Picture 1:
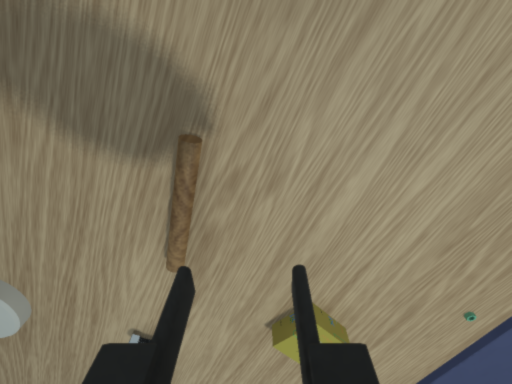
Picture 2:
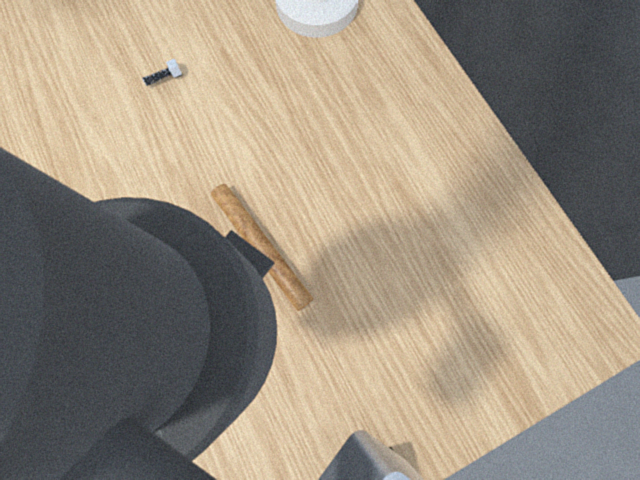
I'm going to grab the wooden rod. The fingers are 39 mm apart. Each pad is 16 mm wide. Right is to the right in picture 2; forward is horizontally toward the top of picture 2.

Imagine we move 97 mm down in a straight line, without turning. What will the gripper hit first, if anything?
Nothing
